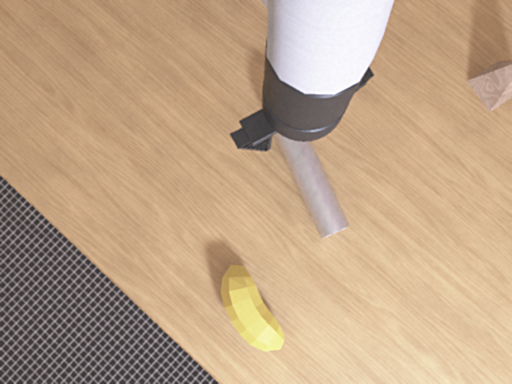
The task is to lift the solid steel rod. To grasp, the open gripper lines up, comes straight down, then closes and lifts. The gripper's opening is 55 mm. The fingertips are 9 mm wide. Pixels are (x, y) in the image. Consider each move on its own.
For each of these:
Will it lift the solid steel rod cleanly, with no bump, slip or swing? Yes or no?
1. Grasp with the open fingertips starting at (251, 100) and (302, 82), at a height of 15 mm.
No
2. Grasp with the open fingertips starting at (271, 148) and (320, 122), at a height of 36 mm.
No
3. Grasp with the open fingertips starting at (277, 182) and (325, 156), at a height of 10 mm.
Yes
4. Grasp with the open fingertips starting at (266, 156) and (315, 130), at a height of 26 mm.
No
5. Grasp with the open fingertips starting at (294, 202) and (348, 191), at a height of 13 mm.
No
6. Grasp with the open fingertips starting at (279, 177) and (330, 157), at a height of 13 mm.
Yes
